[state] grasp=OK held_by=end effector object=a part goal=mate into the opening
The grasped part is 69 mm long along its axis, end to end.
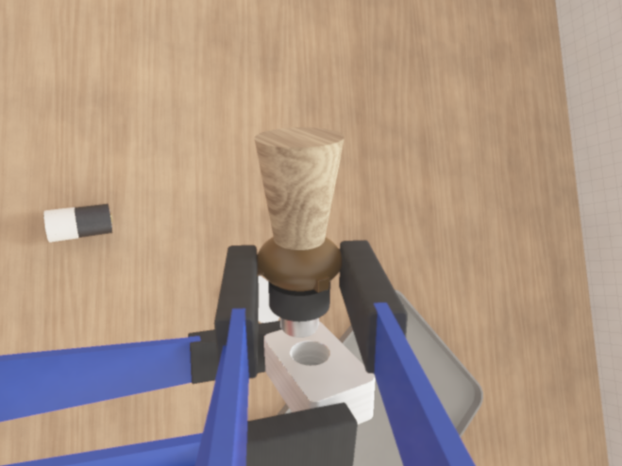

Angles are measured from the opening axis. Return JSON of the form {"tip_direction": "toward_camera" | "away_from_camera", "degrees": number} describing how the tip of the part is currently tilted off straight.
{"tip_direction": "away_from_camera", "degrees": 3}
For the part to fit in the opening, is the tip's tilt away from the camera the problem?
Yes
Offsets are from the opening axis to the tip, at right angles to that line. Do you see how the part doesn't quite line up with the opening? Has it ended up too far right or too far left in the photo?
It's ended up too far left.
